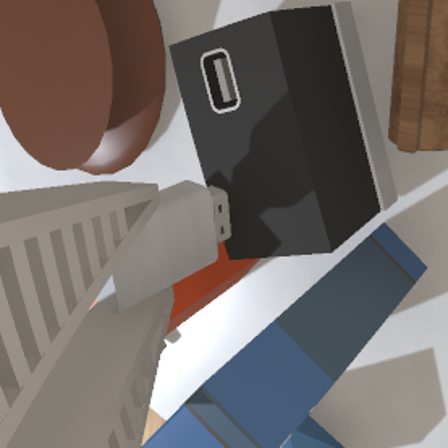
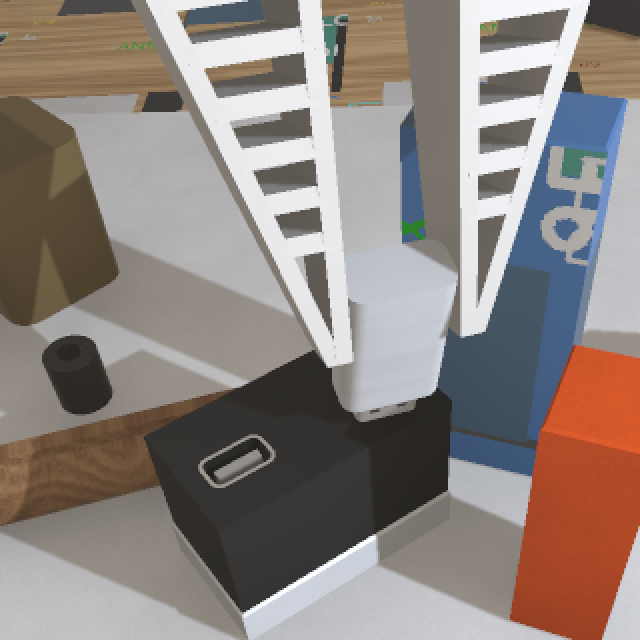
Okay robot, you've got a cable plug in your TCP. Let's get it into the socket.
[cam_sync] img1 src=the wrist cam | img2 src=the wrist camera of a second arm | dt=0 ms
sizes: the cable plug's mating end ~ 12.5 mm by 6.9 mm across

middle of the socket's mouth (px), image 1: [220, 81]
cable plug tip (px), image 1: [220, 211]
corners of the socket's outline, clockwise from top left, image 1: [201, 57], [225, 49], [239, 105], [215, 111]
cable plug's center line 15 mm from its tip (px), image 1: [172, 234]
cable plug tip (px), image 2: [381, 403]
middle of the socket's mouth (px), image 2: [237, 460]
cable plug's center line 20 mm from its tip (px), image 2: [389, 335]
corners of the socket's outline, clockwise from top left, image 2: [199, 465], [255, 435], [274, 456], [217, 487]
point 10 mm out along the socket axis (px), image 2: [228, 424]
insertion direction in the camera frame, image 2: [0.07, 0.60, 0.80]
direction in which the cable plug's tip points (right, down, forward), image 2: [-0.03, 0.47, 0.88]
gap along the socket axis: 0.3 cm
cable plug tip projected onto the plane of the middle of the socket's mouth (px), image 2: [382, 415]
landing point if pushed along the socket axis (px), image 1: [228, 206]
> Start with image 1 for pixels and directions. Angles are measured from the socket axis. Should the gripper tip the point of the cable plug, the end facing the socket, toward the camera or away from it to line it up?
Away from it
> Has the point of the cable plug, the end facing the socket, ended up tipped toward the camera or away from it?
Toward the camera
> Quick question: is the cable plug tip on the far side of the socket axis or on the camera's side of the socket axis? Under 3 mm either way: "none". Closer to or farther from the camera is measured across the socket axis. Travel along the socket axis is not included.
far side
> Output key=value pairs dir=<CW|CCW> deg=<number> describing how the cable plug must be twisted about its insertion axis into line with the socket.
dir=CCW deg=18
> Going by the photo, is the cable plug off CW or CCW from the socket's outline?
It's off 18° CW.
